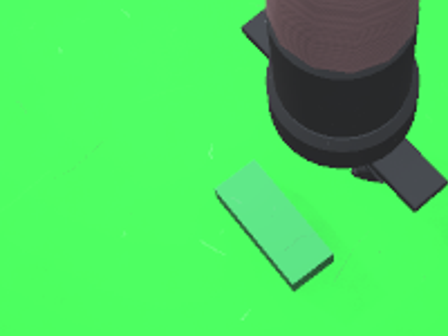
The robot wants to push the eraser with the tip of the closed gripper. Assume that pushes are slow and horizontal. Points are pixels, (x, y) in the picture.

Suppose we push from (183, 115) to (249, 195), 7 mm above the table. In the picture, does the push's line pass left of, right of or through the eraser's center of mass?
Through it

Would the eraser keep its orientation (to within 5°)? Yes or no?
Yes
